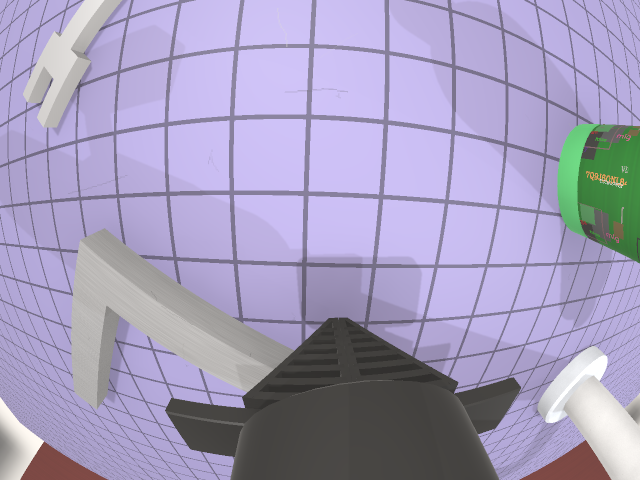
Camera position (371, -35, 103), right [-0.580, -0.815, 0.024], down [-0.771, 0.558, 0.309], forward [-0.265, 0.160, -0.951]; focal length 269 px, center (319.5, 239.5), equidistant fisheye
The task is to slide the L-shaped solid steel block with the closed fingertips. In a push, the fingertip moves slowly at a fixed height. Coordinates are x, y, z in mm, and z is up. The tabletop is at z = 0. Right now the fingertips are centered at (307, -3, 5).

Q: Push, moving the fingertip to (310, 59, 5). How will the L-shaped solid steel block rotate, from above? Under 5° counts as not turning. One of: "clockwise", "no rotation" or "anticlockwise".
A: clockwise
